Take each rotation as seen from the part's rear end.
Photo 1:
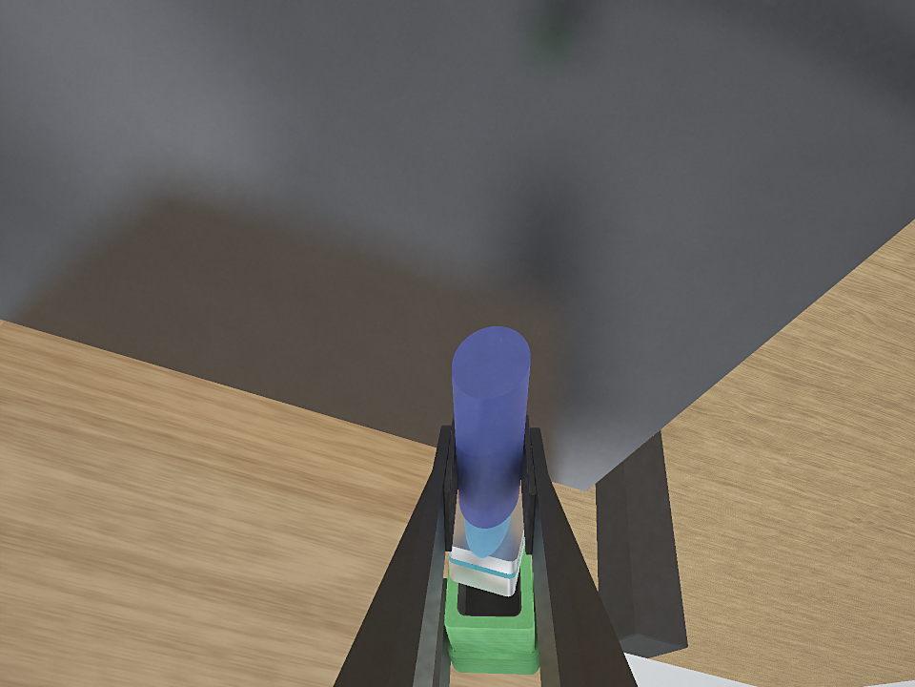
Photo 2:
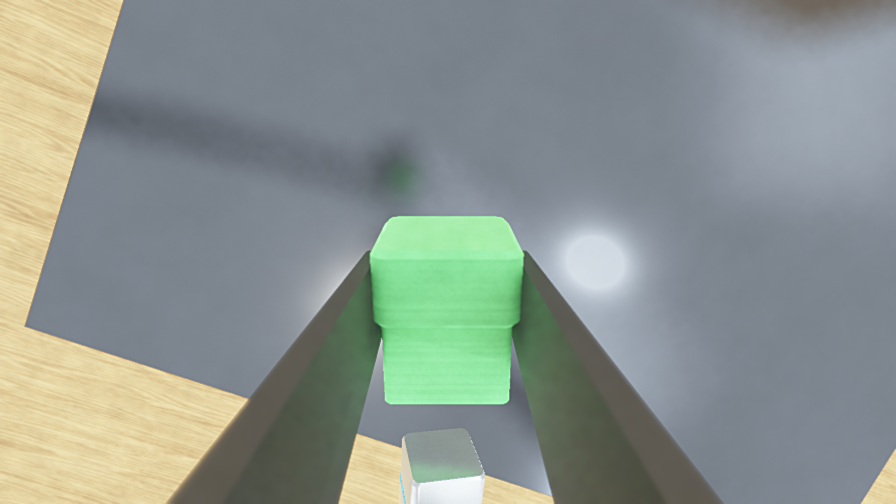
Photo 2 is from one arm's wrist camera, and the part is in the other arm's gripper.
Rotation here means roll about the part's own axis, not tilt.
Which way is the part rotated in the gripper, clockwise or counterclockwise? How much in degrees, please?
Clockwise, 13 degrees
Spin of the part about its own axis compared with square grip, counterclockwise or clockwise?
Clockwise
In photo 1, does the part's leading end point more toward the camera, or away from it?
Away
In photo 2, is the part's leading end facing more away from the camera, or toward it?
Toward
